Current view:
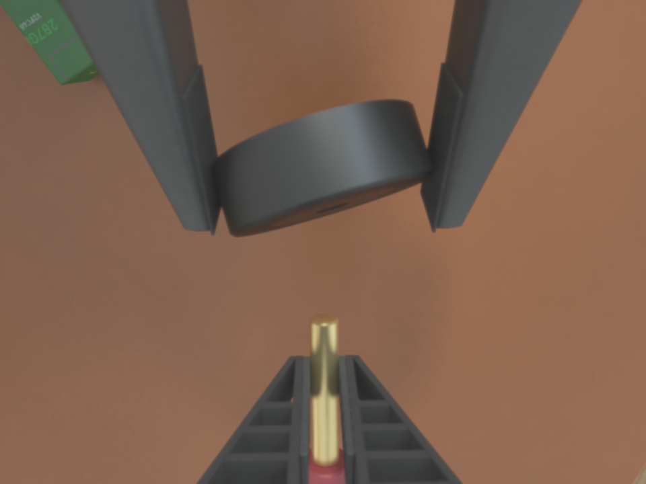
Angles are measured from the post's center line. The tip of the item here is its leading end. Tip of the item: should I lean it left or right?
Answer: Left.

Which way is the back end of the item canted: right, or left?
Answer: It's canted left.

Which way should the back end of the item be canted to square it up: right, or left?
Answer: It should be canted right.

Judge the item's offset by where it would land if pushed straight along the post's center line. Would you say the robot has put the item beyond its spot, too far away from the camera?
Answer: No

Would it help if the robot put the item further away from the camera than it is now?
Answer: Yes

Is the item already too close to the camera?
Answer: Yes

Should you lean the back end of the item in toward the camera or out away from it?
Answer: toward

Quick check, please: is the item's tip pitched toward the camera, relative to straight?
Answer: Yes

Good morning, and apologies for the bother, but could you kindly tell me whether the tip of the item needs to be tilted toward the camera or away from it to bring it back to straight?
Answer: Away

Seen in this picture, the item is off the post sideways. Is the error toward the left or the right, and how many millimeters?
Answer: Toward the right, 2.4 mm
